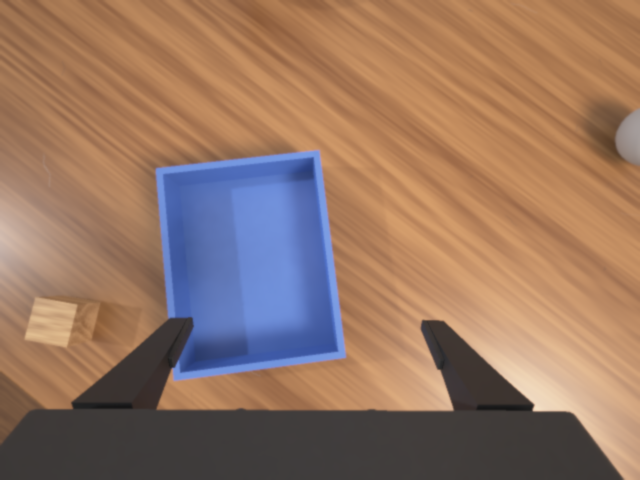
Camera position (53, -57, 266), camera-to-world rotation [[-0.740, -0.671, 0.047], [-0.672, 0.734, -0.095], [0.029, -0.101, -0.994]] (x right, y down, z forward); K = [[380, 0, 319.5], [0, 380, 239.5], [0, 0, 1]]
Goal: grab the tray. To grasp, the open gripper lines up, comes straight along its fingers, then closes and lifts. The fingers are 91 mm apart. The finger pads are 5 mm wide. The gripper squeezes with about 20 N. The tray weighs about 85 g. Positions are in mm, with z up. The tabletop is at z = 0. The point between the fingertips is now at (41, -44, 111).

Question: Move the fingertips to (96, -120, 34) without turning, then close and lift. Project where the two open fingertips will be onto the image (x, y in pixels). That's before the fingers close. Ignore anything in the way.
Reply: (252, 156) and (396, 159)

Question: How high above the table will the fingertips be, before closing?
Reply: 34 mm

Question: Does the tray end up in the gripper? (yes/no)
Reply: no

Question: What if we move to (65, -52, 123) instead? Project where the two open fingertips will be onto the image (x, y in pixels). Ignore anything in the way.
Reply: (152, 266) and (395, 269)

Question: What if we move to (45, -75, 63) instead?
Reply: (256, 261) and (426, 264)

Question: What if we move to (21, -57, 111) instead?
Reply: (253, 330) and (478, 333)

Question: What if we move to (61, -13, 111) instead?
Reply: (102, 346) and (333, 348)

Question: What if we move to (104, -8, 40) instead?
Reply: (109, 280) and (265, 282)

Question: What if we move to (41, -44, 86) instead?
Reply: (210, 315) and (404, 317)

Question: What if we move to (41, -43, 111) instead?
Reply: (192, 322) and (419, 325)

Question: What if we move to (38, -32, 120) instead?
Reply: (167, 354) and (411, 356)
